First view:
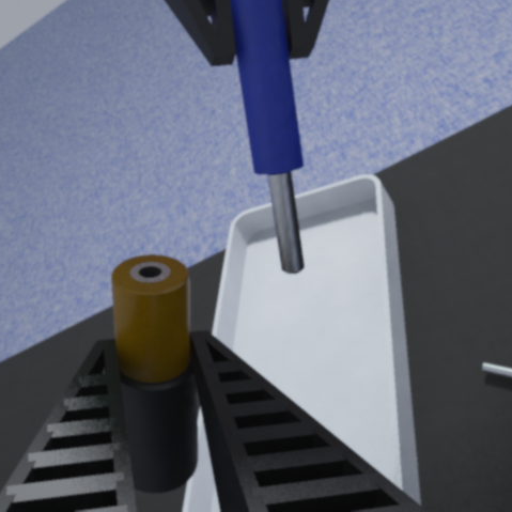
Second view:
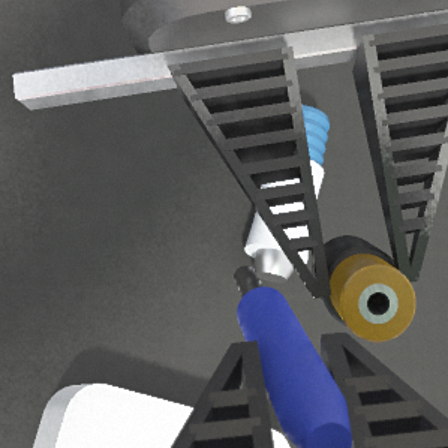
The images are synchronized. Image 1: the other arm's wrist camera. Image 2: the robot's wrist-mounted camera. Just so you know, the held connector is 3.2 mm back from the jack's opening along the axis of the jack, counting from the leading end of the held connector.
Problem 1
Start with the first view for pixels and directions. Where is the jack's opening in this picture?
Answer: (150, 272)
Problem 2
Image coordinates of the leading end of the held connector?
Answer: (293, 271)
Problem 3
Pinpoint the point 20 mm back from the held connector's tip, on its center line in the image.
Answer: (276, 157)
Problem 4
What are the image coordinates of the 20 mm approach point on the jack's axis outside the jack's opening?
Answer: (146, 169)
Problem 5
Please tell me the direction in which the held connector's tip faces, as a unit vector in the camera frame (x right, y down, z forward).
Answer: [0.18, 0.97, 0.18]
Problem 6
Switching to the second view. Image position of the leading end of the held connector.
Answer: (244, 275)
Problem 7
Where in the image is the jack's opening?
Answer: (378, 303)
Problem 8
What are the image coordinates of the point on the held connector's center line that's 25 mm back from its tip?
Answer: (270, 328)
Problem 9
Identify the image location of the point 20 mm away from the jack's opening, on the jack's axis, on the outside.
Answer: (398, 324)
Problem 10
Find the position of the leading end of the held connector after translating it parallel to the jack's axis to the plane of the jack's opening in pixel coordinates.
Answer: (244, 272)
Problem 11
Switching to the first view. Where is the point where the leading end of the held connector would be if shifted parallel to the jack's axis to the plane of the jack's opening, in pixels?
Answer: (292, 287)
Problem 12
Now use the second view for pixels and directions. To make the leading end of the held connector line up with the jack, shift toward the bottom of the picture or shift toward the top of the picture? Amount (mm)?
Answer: down, 5.9 mm
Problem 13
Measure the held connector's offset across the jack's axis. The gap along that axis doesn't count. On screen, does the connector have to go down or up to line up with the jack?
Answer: Down
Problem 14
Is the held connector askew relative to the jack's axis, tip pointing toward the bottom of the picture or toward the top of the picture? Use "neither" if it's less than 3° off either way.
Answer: up
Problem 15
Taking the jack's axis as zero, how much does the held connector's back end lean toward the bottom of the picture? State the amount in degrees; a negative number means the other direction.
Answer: 11
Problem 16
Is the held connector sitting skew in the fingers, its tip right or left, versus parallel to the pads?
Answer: left
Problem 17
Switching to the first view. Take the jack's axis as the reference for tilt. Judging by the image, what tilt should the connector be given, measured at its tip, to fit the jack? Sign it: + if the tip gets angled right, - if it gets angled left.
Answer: -10°
